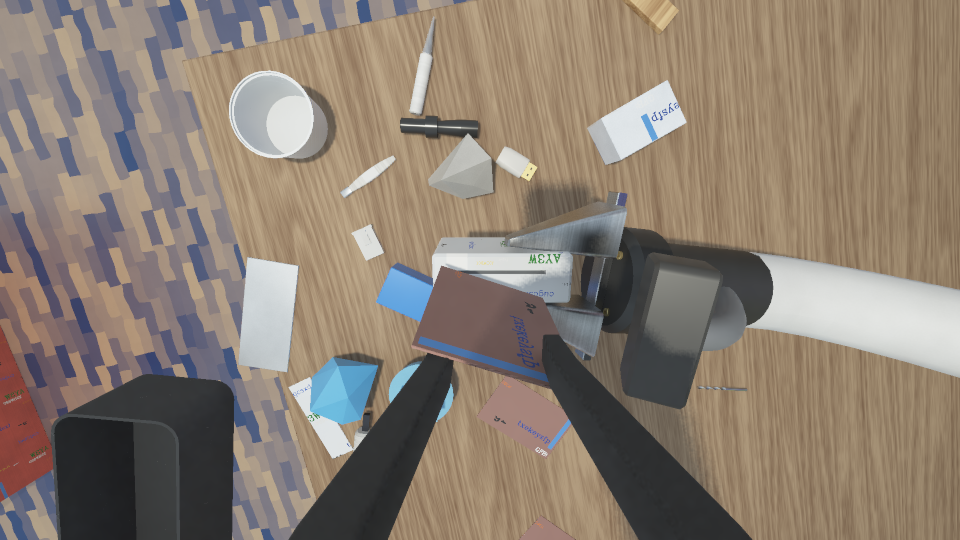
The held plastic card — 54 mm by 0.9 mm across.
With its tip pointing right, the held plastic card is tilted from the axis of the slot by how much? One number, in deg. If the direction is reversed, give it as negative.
0.0

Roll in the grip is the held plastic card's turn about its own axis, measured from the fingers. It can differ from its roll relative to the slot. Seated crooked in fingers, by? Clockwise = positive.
+18.5°

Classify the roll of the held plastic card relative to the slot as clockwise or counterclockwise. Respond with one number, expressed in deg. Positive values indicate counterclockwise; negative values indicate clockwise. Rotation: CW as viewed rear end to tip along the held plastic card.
-18.5

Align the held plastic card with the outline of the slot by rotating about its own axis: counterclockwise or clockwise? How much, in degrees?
Counterclockwise, 18.5 degrees

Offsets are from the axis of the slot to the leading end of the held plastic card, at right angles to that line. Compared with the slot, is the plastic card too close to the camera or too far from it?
Too far

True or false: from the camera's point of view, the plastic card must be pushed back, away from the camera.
False
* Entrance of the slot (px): x=493, y=272
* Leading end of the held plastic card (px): x=492, y=282
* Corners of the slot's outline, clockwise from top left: x=442, y=270, x=544, y=270, x=544, y=274, x=442, y=274
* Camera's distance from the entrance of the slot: 20.2 cm
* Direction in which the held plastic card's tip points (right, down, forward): [0.00, -0.27, 0.96]
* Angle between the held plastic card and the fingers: 0.0 degrees
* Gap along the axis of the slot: 10.2 mm
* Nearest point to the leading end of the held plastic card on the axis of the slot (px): x=494, y=278
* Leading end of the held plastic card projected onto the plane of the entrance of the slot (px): x=491, y=276
